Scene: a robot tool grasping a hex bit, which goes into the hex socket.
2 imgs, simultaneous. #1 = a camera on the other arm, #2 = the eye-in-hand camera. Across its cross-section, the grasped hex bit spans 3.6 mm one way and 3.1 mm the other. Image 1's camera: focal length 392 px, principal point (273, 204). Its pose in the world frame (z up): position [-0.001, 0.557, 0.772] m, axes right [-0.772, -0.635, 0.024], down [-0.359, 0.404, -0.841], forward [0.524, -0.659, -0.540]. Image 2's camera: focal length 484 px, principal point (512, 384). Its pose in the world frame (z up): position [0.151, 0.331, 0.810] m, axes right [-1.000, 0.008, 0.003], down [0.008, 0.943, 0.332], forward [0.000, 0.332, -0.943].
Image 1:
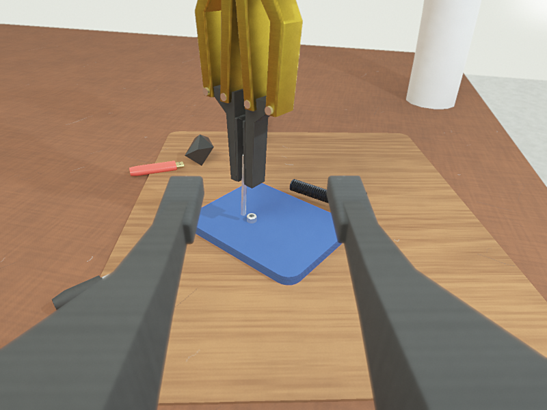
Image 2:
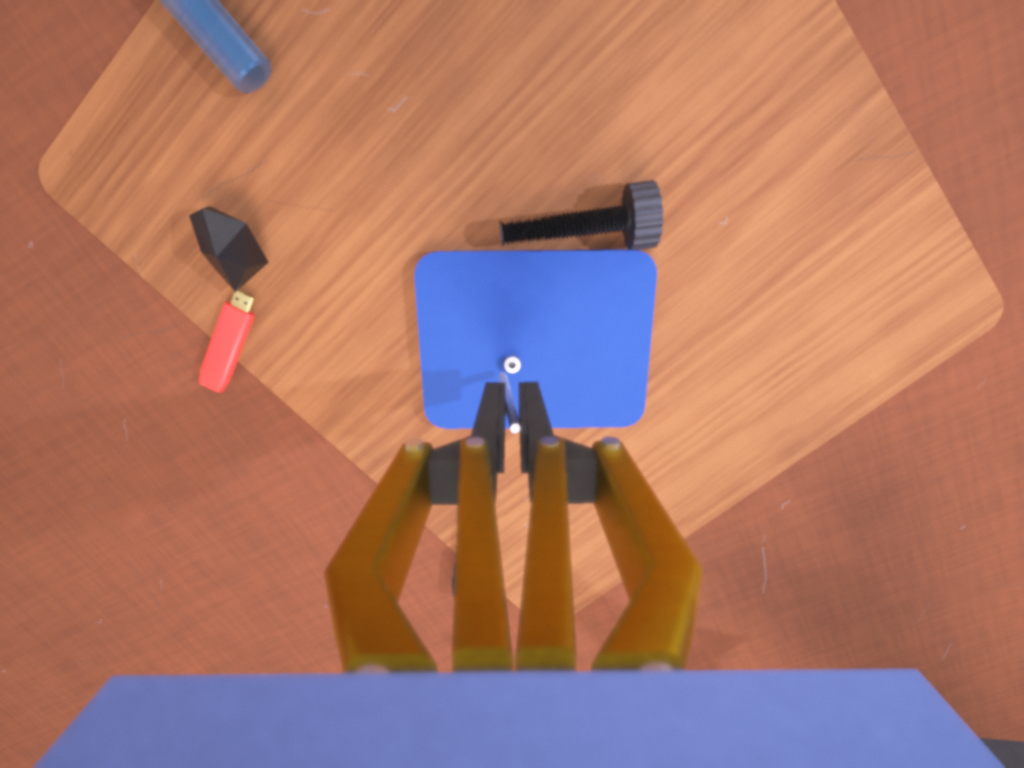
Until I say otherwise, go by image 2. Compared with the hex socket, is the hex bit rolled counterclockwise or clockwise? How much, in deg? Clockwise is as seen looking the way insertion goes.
Hard to tell from this view: probably between 5 degrees clockwise and 23 degrees counterclockwise. I'd look again from closer, or from another side.
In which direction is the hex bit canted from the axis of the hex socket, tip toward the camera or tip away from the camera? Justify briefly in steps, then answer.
Tip at (502, 375)
30 mm back along its center line: (509, 405)
If it were straight, that would be at (501, 402)
The difference has a component of 3.3 px away from the camera
At about 2.61 px/mm, that's 3.3 / 2.61 = 1.3 mm
Its tail end leans asin(1.3 / 30) = 2° that way, so its tip points toward the camera
Answer: Toward
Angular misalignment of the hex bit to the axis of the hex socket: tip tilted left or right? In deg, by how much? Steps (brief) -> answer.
Tip at (502, 375)
30 mm back along its center line: (509, 405)
If it were straight, that would be at (501, 402)
The difference has a component of 8.7 px right
At about 2.8 px/mm, that's 8.7 / 2.8 = 3.1 mm
Its tail end leans asin(3.1 / 30) = 6° that way, so its tip points left
Answer: 6 degrees left
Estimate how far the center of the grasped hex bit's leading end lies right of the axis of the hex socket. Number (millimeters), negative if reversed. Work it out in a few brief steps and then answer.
Tip at (502, 375), hex socket at (512, 365)
Gap along the axis ≈ 1.2 mm
Pushed straight in, it lands at (502, 374)
Its miss has a component of 9.7 px left
Scale that way ≈ 2.41 px/mm
Offset = 9.7 / 2.41 = 4.0 mm
Answer: -4.0
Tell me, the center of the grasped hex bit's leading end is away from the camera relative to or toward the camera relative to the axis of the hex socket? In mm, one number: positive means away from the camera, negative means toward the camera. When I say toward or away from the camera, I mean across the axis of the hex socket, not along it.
4.1
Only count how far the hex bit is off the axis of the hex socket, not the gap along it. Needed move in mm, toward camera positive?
4.1 mm
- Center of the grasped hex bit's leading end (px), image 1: (243, 214)
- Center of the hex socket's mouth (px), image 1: (251, 215)
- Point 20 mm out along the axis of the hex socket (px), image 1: (251, 190)
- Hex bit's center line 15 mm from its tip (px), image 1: (243, 197)
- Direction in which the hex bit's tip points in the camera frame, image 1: [-0.07, 0.78, 0.62]
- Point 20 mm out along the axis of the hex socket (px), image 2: (512, 381)
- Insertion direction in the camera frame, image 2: [0.00, -0.33, 0.94]
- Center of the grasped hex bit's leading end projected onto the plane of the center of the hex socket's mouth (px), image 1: (243, 215)
